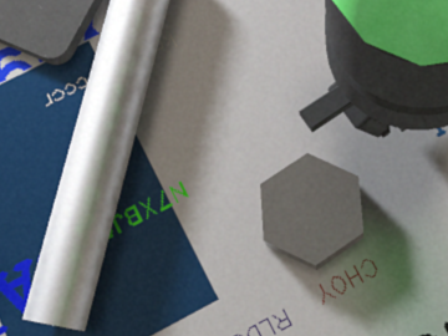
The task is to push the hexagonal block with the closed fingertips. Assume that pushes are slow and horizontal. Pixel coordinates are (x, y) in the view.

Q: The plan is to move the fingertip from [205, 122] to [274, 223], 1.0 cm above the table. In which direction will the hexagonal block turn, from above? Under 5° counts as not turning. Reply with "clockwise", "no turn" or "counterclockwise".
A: counterclockwise
